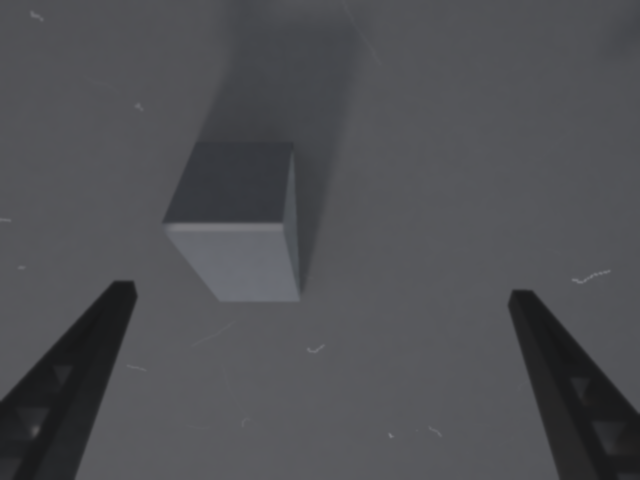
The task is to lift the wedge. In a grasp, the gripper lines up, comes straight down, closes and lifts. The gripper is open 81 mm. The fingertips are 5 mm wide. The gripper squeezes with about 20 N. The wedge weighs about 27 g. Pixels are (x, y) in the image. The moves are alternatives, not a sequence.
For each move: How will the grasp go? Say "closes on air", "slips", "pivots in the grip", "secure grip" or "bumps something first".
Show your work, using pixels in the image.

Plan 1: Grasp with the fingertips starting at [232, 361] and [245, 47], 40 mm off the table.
Way in: clear.
Between the pads: nothing. They close 3 mm short of it.
Answer: closes on air

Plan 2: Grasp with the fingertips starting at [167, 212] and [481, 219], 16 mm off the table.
Way in: clear.
The fingers overlap it by 16 mm from their tips.
Width at the pads: 28 mm
Once gripped, the pads press on it about 10° from head-on.
Weight: about 27 g
Center of mass: [245, 230], 8 mm horizontally from the middle of where it's gripped
The pads can hold that.
Answer: secure grip

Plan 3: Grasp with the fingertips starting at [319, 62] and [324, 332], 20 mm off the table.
Way in: clear.
Between the pads: nothing. They close 6 mm to the side of it.
Answer: closes on air

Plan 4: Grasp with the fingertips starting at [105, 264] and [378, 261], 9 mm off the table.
Way in: clear.
The fingers overlap it by 9 mm from their tips.
Width at the pads: 25 mm
Once gripped, the pads press on it head-on.
Weight: about 27 g
Center of mass: [245, 230], 15 mm horizontally from the middle of where it's gripped
The pads can hold that.
Answer: secure grip

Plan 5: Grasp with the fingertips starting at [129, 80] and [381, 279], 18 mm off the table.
Way in: clear.
The fingers overlap it by 19 mm from their tips.
They meet a corner or a slope.
That's too steep for friction to hold.
Answer: slips
